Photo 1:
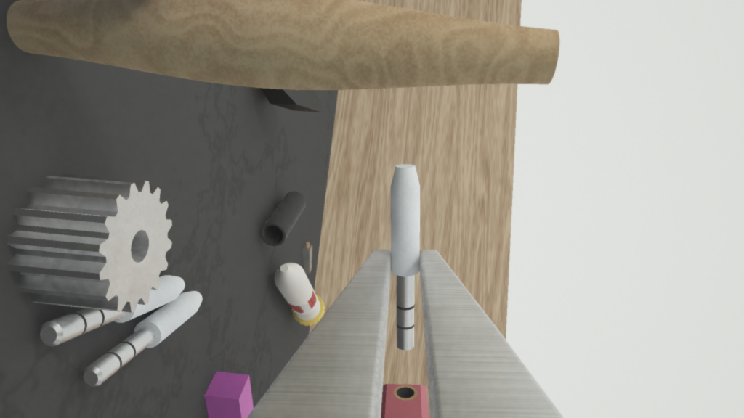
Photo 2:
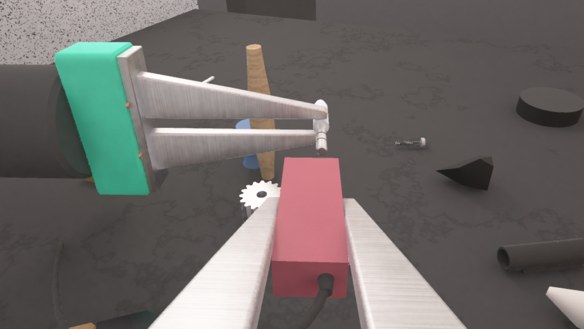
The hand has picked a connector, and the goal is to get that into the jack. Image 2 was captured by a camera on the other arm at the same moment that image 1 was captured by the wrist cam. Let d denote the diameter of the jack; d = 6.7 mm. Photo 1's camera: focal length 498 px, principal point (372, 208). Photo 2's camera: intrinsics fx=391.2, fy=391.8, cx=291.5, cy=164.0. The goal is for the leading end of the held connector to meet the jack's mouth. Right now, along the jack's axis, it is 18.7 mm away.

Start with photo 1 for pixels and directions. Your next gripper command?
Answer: It's lined up and straight, so push it straight in.
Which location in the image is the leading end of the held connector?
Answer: (405, 347)
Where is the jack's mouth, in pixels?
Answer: (405, 392)
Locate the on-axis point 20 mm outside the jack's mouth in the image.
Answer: (405, 344)
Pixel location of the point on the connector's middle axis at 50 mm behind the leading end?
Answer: (405, 215)
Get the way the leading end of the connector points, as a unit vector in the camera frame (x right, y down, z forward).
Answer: [0.02, 0.96, 0.27]
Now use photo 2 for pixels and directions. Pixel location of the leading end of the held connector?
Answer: (321, 151)
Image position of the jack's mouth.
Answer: (322, 169)
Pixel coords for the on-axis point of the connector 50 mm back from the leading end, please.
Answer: (320, 113)
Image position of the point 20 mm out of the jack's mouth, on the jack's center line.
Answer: (321, 150)
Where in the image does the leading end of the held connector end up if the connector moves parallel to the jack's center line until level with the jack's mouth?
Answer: (322, 169)
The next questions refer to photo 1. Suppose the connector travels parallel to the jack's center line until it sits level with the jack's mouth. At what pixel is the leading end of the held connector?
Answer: (405, 392)
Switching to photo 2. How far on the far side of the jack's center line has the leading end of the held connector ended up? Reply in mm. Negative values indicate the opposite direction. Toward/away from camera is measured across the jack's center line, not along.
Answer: 0
